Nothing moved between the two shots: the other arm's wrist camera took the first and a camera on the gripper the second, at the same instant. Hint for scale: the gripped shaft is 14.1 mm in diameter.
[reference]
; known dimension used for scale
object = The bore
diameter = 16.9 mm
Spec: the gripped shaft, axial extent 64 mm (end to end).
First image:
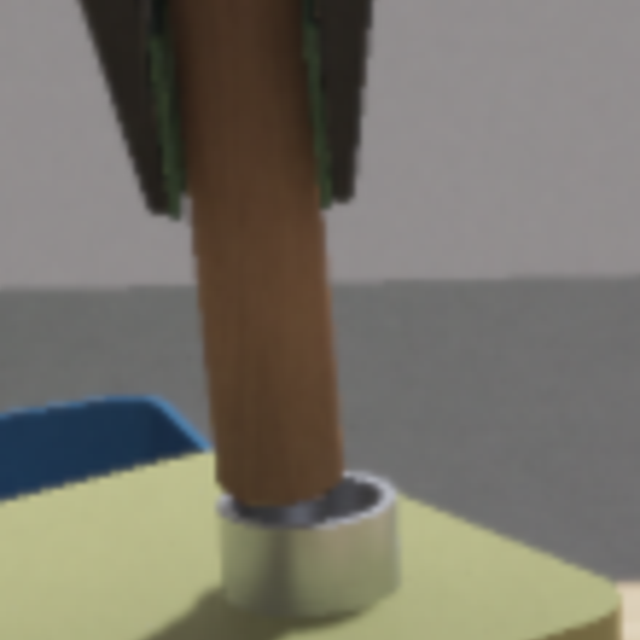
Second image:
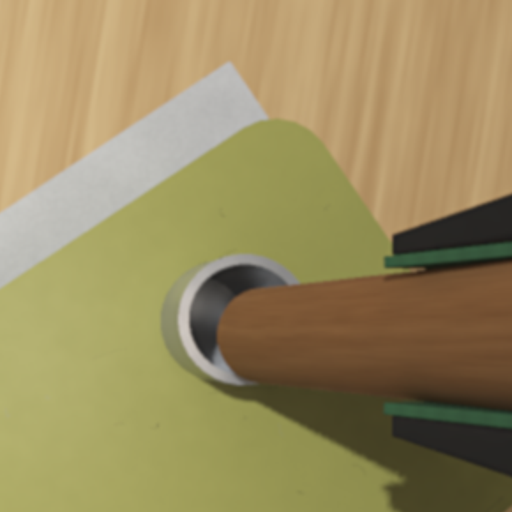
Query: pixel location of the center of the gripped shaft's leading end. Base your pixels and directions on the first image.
[281, 481]
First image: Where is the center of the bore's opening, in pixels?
[306, 499]
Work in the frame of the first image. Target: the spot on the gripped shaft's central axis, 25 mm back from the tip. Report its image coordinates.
[261, 266]
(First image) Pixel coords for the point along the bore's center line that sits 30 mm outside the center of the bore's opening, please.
[287, 232]
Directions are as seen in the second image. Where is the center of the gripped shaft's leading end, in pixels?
[260, 335]
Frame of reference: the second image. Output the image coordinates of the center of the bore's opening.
[244, 319]
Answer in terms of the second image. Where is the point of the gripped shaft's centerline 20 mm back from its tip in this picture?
[343, 335]
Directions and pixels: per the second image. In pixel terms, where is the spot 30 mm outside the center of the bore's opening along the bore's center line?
[342, 311]
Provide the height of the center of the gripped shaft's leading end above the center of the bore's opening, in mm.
2.6
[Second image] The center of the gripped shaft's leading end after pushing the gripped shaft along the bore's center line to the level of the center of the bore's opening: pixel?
[253, 336]
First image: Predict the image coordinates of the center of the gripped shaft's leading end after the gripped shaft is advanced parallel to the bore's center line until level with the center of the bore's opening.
[283, 504]
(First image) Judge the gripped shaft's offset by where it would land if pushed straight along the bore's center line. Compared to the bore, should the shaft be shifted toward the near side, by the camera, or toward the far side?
Toward the far side, 1.2 mm.
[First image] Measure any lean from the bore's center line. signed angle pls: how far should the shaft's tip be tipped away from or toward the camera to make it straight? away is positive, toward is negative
-7°
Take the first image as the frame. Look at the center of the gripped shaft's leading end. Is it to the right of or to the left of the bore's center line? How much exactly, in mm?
2.6 mm left
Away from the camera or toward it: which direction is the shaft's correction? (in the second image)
Toward the camera.
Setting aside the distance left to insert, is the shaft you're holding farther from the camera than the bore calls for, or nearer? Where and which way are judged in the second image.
Farther
